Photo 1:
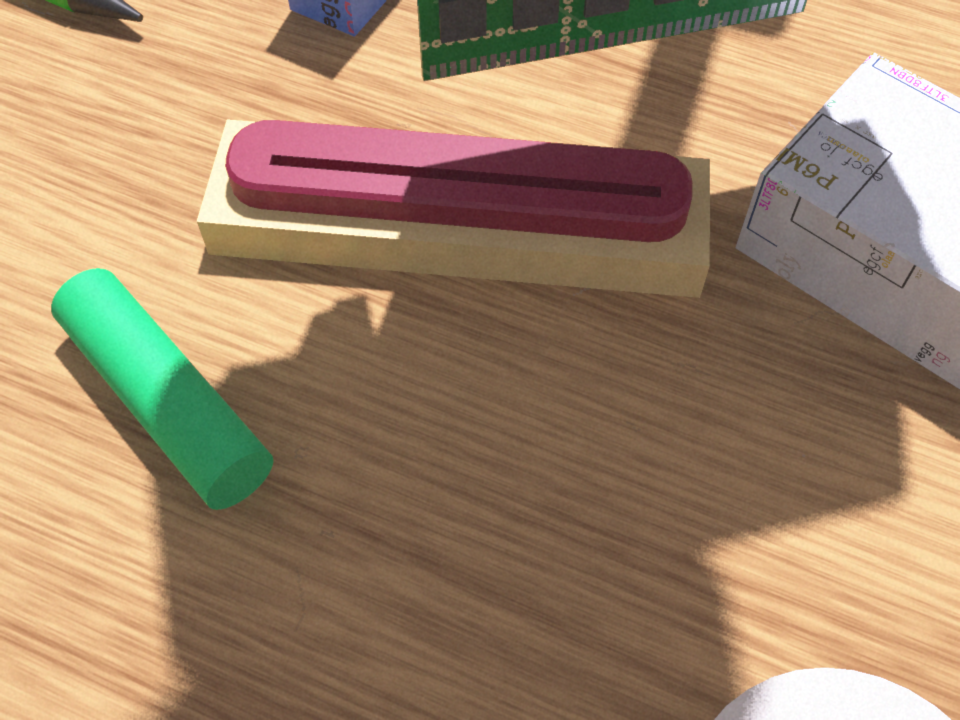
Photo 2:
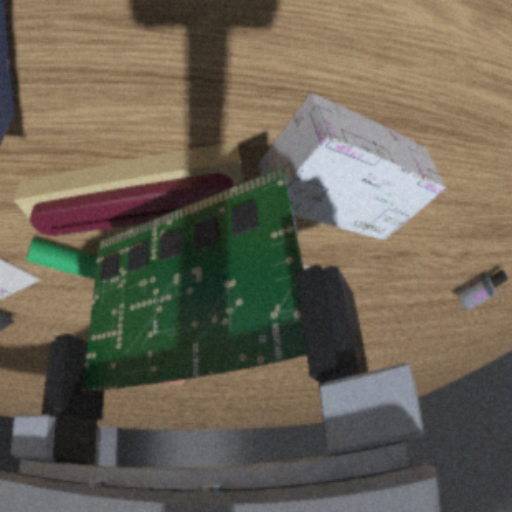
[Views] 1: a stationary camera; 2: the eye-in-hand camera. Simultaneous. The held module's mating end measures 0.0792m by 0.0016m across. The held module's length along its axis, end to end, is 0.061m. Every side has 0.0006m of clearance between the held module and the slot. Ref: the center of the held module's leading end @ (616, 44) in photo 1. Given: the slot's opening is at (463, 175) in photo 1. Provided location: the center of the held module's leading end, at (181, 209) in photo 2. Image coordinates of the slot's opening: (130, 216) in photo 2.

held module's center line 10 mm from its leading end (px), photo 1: (621, 4)
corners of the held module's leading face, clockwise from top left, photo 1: (430, 74), (792, 8), (795, 14), (432, 80)
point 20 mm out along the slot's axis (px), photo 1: (462, 106)
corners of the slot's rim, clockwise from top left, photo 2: (51, 226), (218, 201), (219, 205), (54, 229)
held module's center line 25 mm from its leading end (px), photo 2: (181, 270)
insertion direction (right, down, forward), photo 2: [0.00, -0.80, 0.60]
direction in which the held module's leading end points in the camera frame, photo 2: [0.00, -0.80, 0.61]
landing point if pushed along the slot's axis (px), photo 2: (181, 173)
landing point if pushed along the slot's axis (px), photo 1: (607, 106)
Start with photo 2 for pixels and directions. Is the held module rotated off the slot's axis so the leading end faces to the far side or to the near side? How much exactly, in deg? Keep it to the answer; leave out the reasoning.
0°
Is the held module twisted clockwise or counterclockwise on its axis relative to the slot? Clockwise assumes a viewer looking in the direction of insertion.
counterclockwise
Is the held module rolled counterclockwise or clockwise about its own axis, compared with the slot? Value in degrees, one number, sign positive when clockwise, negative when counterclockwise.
-20
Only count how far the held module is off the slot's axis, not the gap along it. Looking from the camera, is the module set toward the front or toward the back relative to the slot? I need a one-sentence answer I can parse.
It is set toward the front.
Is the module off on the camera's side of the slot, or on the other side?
the camera's side
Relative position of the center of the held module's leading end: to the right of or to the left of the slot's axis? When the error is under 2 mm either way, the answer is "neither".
right
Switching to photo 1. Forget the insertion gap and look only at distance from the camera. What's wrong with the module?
Too far from the camera.
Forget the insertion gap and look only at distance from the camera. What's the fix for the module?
Move it toward the camera.
